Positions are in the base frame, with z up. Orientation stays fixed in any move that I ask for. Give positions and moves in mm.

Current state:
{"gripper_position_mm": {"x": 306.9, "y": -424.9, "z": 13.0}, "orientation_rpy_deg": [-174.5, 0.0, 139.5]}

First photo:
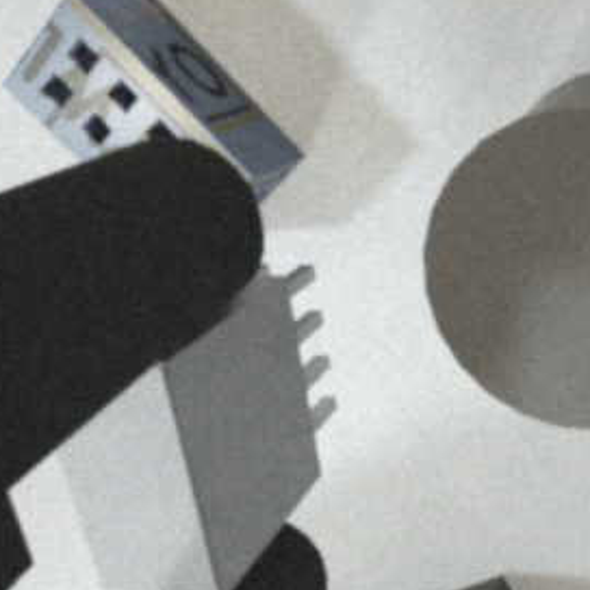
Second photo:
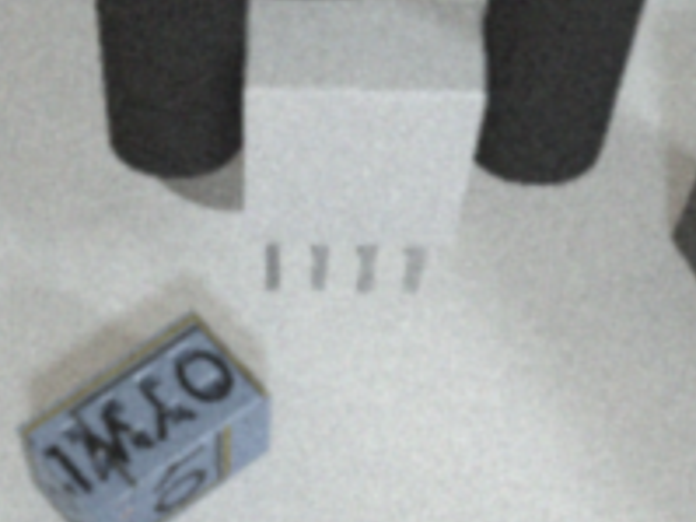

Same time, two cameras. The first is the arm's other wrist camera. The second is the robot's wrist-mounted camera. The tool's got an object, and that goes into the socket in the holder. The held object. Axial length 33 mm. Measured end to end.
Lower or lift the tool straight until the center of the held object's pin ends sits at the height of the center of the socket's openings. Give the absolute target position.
{"x": 306.9, "y": -424.9, "z": 9.3}

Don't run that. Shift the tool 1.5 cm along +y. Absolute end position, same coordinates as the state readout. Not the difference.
{"x": 306.9, "y": -409.9, "z": 13.0}
